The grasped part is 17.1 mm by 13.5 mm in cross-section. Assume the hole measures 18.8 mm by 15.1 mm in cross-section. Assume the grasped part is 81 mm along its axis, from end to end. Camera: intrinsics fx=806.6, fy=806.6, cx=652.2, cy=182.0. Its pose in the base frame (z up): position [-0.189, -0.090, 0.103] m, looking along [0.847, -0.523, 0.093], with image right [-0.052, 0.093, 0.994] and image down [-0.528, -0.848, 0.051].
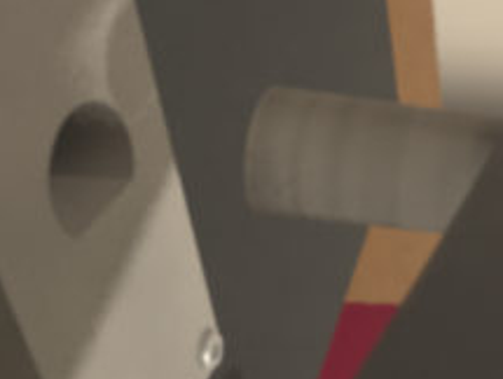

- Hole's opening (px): (94, 172)
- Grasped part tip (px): (268, 150)
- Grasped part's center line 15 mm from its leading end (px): (385, 164)
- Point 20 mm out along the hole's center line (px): (253, 180)
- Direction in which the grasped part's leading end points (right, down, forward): [-0.98, -0.13, -0.14]
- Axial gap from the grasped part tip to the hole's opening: 22 mm
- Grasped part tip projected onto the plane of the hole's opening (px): (92, 140)
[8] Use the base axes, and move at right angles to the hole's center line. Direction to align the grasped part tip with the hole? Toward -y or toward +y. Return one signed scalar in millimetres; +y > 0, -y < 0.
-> -4
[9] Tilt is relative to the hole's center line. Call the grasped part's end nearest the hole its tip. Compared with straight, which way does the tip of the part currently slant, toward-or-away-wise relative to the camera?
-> Toward the camera
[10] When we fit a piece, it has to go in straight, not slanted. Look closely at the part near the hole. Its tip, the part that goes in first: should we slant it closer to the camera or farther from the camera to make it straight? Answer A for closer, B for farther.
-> B
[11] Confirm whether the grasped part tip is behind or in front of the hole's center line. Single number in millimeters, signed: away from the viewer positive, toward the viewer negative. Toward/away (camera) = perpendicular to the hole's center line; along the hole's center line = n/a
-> -1
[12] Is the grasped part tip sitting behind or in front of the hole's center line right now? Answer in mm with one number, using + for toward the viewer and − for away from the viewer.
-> 1
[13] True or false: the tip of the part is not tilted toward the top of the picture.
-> False
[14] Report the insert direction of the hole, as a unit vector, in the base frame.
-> [0.00, 0.00, -1.00]
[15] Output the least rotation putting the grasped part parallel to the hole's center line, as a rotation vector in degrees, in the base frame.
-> [-5, 0, 0]
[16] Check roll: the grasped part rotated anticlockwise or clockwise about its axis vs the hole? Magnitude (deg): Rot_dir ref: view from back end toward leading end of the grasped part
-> 7 degrees anticlockwise
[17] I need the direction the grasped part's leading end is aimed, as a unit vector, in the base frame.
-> [0.00, 0.09, -1.00]
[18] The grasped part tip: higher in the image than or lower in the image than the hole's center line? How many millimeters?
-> 4 mm higher
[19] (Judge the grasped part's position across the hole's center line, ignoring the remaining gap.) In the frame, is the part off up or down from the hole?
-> up
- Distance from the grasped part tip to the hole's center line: 4 mm
